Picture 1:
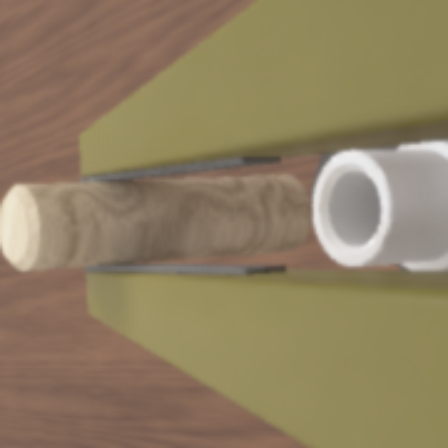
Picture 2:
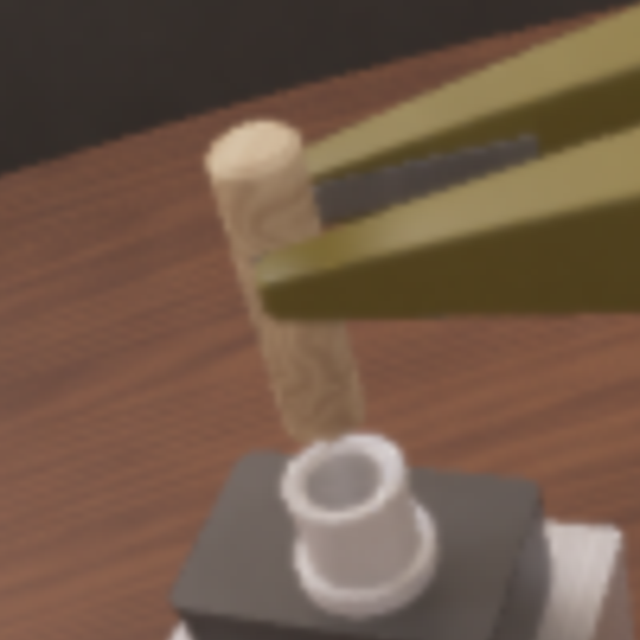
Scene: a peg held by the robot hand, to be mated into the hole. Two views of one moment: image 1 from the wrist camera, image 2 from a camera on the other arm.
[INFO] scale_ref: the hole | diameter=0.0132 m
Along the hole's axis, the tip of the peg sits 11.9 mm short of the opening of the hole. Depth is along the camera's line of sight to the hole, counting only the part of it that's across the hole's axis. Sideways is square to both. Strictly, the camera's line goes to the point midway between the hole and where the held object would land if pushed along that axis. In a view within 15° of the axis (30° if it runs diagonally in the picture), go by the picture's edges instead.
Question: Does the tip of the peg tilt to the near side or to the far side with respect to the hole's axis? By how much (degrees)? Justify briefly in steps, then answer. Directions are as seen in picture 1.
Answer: Tip at (292, 213)
50 mm back along its center line: (16, 228)
If it were straight, that would be at (16, 227)
The difference has a component of 0.0 px to the far side
At about 2.86 px/mm, that's 0.0 / 2.86 = 0.0 mm
Its rear end leans asin(0.0 / 50) = 0° that way
=> 0°
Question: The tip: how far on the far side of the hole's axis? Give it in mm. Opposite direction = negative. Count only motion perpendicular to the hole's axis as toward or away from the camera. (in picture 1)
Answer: 0.0
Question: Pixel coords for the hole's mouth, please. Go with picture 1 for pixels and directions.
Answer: (349, 209)
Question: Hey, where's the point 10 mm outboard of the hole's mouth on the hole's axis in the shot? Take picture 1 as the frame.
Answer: (301, 211)
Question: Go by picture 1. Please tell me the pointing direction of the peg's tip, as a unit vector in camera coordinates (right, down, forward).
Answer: [0.91, -0.07, 0.41]
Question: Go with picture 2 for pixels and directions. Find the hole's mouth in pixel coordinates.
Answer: (343, 476)
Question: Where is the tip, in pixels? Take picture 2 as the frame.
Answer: (327, 422)
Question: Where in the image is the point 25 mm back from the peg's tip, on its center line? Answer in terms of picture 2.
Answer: (291, 294)
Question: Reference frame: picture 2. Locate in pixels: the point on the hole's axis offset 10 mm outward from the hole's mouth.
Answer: (329, 430)
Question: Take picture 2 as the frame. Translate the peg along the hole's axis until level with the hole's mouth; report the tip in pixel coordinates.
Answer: (343, 476)
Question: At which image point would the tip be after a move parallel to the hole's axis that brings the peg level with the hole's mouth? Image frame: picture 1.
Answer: (349, 210)
